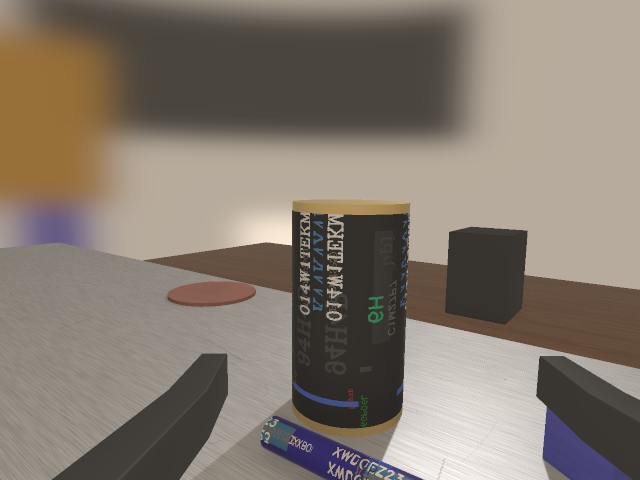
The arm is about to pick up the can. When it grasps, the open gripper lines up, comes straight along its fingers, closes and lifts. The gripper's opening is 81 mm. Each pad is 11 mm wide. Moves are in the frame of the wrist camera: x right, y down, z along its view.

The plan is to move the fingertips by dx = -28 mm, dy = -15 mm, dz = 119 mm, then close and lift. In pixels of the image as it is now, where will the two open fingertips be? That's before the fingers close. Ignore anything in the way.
(224, 277) and (373, 278)

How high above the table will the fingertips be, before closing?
81 mm

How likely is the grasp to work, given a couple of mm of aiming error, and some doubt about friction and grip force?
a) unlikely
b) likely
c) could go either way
a
